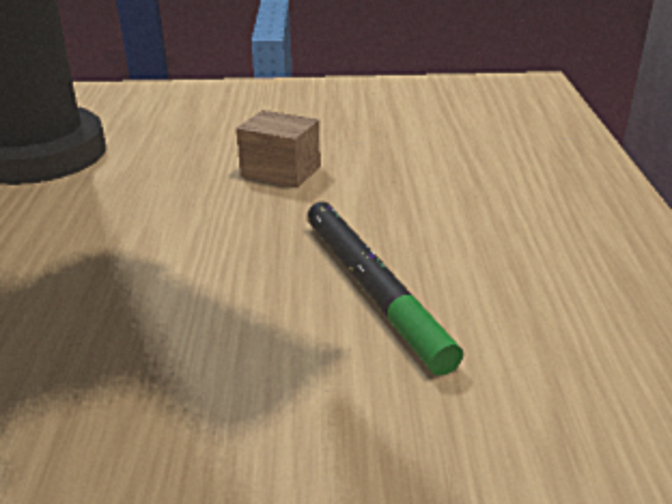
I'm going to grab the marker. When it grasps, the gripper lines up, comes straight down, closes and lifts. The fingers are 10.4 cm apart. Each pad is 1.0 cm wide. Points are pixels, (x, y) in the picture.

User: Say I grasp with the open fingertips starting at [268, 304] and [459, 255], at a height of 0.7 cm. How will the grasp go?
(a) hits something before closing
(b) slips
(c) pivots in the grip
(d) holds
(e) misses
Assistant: d
